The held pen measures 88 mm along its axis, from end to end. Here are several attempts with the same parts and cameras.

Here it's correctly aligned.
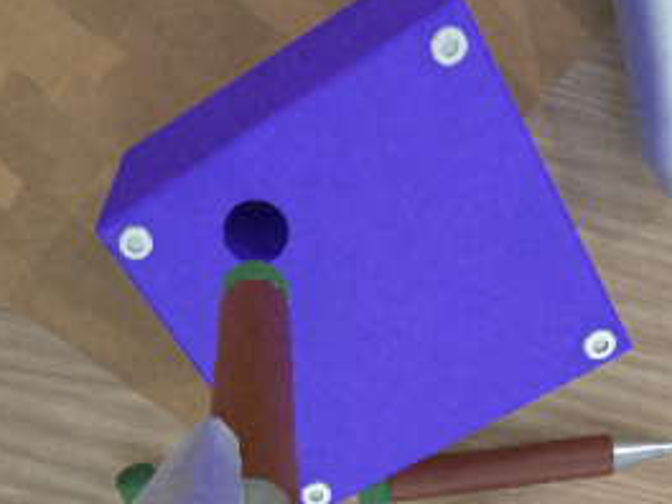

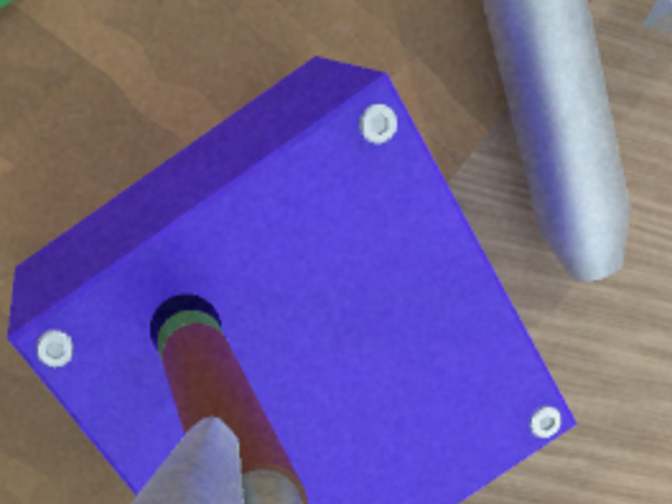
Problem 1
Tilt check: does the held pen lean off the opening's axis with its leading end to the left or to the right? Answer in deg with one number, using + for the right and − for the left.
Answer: 0
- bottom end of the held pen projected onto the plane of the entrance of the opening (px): (185, 329)
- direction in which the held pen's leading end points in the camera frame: [-0.21, -0.41, 0.89]

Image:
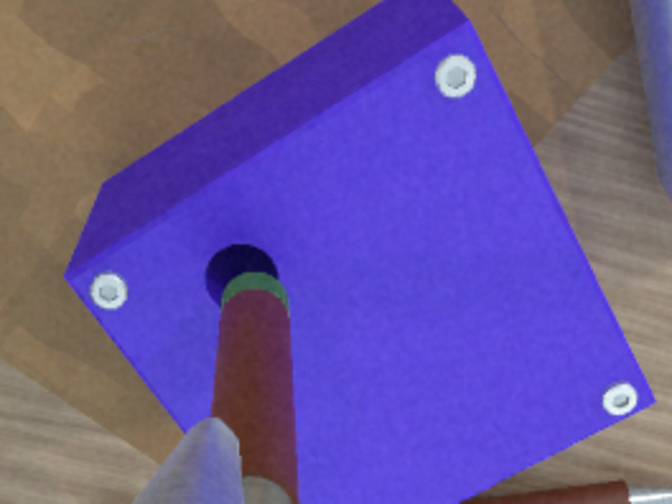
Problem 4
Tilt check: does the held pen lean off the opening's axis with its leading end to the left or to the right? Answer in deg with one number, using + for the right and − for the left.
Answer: 0
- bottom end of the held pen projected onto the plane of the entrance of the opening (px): (255, 289)
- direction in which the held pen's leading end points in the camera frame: [-0.03, -0.51, 0.86]

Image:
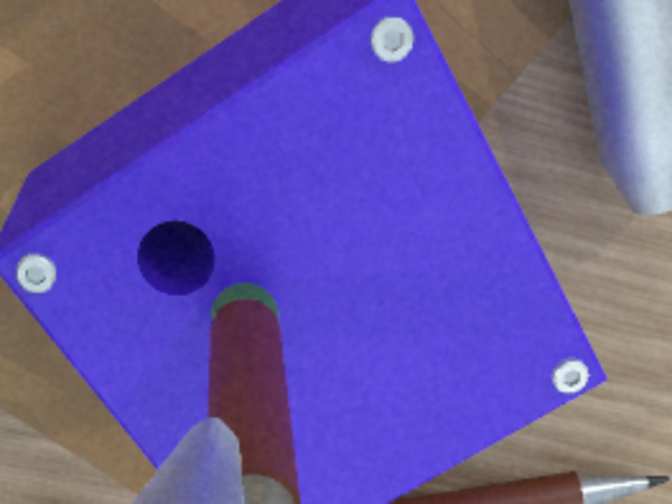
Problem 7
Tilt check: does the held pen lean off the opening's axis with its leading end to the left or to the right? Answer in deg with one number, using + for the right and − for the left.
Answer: 2
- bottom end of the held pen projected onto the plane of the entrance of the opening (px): (244, 312)
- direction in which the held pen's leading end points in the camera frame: [-0.06, -0.48, 0.88]

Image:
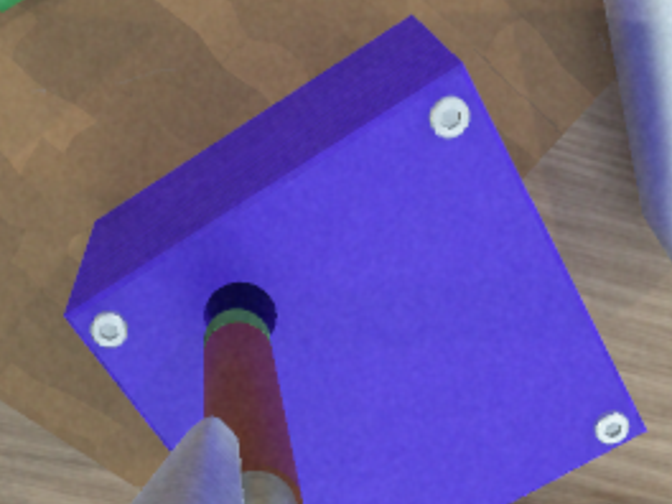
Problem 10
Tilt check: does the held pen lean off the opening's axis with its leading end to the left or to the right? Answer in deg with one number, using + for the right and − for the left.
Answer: -1
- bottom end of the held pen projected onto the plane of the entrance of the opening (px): (236, 328)
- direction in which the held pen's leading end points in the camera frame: [-0.09, -0.41, 0.91]

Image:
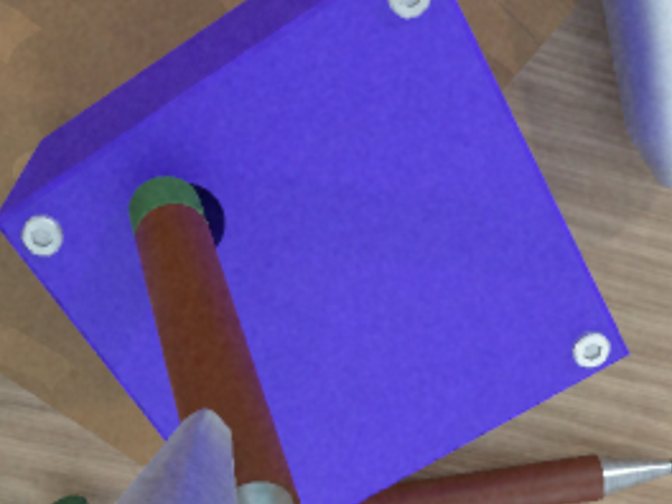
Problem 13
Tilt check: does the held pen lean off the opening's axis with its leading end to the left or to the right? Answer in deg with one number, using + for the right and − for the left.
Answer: -13
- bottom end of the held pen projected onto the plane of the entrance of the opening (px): (164, 202)
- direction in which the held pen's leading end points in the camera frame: [-0.24, -0.70, 0.68]

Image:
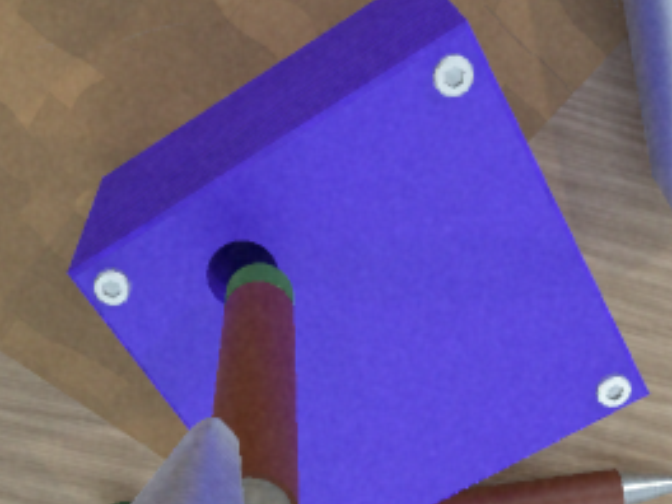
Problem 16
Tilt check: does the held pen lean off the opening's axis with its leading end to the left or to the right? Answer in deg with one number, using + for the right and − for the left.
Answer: 1
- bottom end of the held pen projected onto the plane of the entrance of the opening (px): (259, 273)
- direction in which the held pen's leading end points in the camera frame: [-0.02, -0.53, 0.85]

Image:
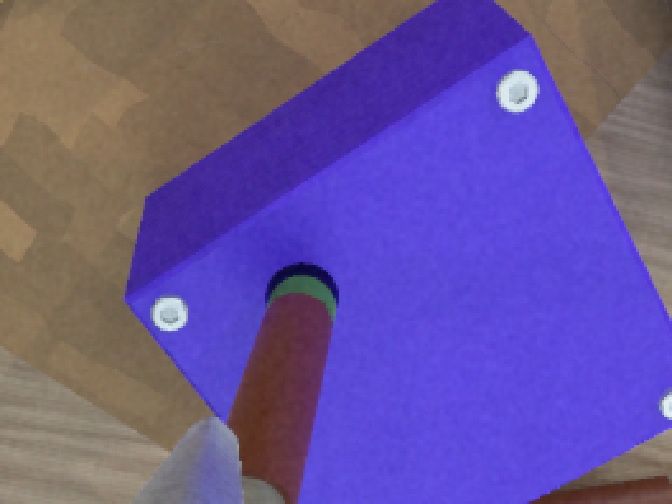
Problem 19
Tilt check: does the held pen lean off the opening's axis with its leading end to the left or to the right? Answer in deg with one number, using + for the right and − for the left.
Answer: 8
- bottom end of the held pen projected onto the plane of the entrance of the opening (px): (301, 296)
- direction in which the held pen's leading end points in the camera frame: [0.09, -0.50, 0.86]
